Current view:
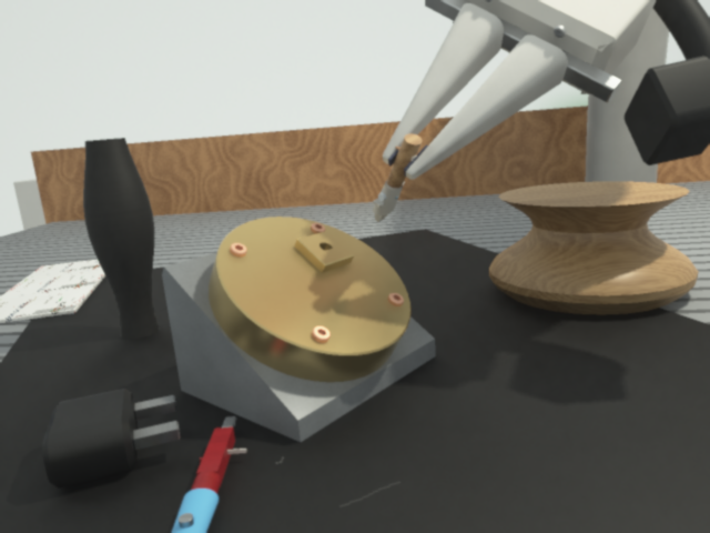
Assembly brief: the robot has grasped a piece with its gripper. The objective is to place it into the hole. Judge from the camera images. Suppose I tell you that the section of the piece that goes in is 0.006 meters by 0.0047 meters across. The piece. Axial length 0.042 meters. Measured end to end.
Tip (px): (378, 220)
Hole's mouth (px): (326, 246)
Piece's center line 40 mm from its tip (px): (411, 143)
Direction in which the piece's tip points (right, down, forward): [-0.28, 0.68, 0.68]
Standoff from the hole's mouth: 19 mm
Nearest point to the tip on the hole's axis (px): (340, 212)
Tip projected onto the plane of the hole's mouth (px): (363, 253)
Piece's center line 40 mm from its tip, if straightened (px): (416, 139)
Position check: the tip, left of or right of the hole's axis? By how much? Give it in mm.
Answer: Right, 16 mm
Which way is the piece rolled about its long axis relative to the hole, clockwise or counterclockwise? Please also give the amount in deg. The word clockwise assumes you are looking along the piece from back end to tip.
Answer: Can't tell exactly from this view: probably between 9° clockwise and 26° counterclockwise. I'd look again from closer, or from another side.
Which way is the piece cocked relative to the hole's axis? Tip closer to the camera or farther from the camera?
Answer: Farther
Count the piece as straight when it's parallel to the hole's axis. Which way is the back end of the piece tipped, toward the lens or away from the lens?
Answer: Toward the lens
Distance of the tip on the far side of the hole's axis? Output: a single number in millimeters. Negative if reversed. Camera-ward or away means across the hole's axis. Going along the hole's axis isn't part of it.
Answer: +7
